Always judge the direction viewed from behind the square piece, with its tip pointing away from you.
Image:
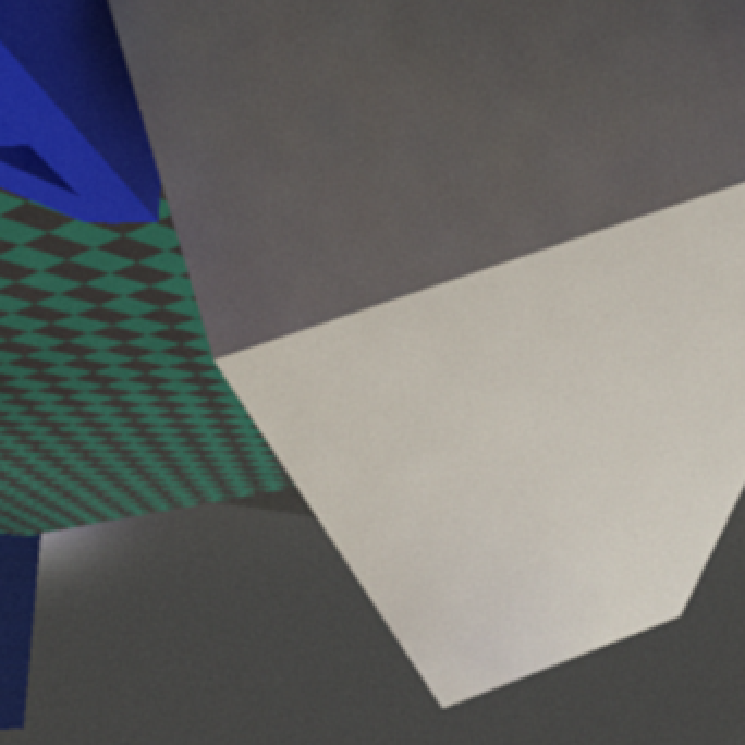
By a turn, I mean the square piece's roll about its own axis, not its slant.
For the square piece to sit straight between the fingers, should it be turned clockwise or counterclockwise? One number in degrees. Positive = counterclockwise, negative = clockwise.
-20
